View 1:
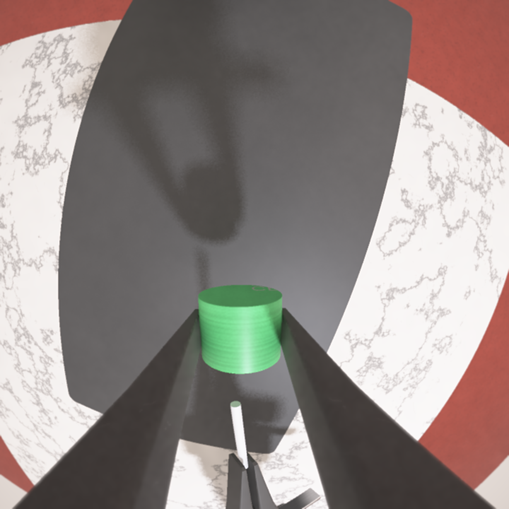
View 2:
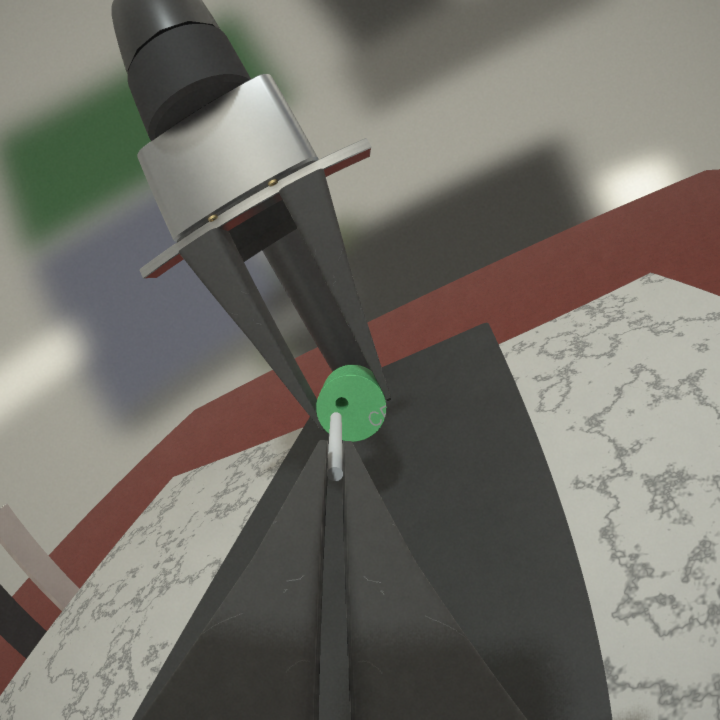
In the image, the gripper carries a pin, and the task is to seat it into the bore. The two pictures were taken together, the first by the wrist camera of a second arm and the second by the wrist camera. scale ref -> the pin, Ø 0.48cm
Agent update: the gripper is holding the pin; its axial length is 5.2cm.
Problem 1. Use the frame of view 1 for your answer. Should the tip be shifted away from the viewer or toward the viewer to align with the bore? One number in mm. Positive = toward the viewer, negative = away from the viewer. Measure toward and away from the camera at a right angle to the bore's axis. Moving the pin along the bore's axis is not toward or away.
-1
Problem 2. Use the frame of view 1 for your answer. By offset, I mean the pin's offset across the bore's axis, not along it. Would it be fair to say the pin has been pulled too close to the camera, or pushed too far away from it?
pulled
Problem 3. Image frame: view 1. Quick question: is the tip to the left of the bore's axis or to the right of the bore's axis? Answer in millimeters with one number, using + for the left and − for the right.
1
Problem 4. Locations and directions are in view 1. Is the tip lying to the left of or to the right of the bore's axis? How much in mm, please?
1 mm left
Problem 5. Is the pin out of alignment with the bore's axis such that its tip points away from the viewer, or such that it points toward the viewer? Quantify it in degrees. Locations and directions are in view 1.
2 deg toward
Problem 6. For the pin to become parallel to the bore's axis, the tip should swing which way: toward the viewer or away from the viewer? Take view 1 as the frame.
Away
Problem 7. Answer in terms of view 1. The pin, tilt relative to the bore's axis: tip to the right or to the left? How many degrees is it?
3 deg left
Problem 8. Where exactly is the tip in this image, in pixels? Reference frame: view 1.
[235, 404]
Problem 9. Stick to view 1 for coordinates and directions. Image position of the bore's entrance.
[234, 358]
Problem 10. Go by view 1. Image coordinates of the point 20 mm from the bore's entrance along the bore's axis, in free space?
[236, 394]
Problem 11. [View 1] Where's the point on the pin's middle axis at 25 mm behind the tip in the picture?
[239, 437]
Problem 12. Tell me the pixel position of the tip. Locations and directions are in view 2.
[336, 417]
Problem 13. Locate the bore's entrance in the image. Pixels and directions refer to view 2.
[341, 403]
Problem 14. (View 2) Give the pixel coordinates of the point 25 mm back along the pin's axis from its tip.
[335, 439]
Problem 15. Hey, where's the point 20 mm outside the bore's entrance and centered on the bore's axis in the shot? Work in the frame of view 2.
[339, 416]
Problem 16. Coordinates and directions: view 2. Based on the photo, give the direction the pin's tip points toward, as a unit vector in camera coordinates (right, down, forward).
[-0.05, -0.17, 0.98]
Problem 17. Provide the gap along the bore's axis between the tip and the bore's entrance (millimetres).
25
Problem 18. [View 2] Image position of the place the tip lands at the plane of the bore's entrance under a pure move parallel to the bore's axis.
[339, 401]
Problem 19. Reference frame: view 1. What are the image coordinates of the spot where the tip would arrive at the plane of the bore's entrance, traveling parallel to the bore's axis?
[233, 359]
